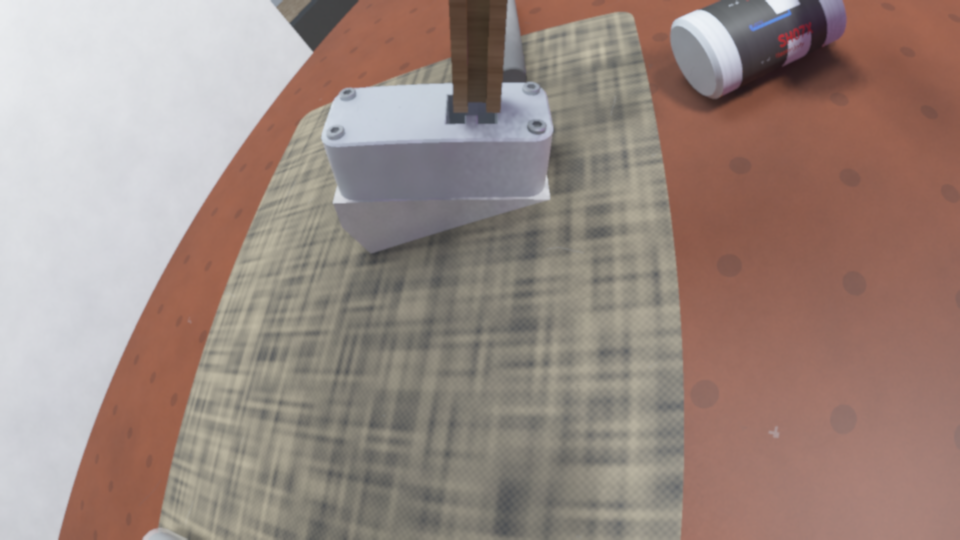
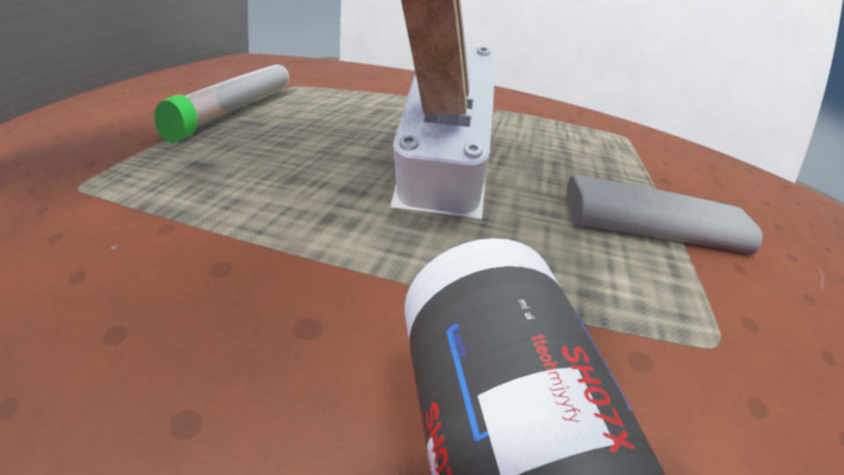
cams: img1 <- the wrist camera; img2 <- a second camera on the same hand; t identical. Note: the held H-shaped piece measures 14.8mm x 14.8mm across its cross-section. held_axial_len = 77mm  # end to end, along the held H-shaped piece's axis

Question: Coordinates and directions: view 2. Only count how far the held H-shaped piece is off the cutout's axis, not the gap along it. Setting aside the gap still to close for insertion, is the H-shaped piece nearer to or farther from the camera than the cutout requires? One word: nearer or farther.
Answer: nearer

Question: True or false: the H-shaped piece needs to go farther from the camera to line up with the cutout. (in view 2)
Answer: True

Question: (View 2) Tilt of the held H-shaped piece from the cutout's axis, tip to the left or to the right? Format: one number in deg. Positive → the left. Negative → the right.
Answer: -9

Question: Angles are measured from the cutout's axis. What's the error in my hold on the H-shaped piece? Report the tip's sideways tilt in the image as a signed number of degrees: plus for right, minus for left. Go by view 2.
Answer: 9°

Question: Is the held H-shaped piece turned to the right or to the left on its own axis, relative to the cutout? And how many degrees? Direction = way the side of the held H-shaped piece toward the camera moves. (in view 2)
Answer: 0°

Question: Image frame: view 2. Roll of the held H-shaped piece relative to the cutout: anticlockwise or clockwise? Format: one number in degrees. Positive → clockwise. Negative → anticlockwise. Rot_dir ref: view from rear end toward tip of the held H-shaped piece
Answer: 0
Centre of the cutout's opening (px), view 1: (471, 108)
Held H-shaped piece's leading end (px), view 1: (477, 98)
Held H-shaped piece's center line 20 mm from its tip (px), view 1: (477, 51)
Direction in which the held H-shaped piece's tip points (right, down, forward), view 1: [-0.01, 0.41, 0.91]
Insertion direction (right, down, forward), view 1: [0.01, 0.54, 0.84]
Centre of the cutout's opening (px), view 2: (448, 109)
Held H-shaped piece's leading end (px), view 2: (447, 103)
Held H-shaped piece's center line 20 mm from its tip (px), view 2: (440, 55)
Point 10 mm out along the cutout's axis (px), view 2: (450, 87)
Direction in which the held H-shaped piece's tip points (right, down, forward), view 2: [0.15, 0.55, 0.82]
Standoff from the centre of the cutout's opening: 4 mm
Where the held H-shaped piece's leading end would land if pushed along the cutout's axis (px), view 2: (446, 112)
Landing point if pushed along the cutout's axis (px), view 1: (477, 108)

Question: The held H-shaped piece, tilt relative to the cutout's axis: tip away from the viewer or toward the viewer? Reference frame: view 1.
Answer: Away

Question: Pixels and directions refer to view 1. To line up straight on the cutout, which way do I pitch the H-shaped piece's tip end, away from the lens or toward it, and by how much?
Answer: Toward the lens, 9°
